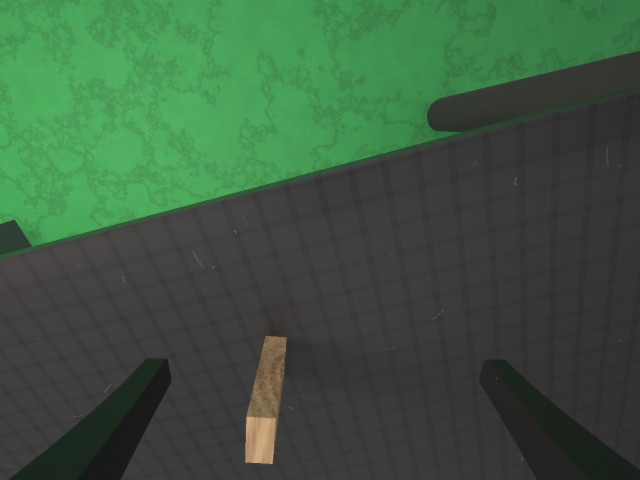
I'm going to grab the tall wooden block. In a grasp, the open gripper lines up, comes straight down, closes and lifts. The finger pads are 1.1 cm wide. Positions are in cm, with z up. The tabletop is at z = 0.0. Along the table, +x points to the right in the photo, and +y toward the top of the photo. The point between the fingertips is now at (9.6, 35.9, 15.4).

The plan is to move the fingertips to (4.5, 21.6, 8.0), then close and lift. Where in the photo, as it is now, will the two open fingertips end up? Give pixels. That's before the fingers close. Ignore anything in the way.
(181, 445) and (326, 444)

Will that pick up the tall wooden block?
Yes
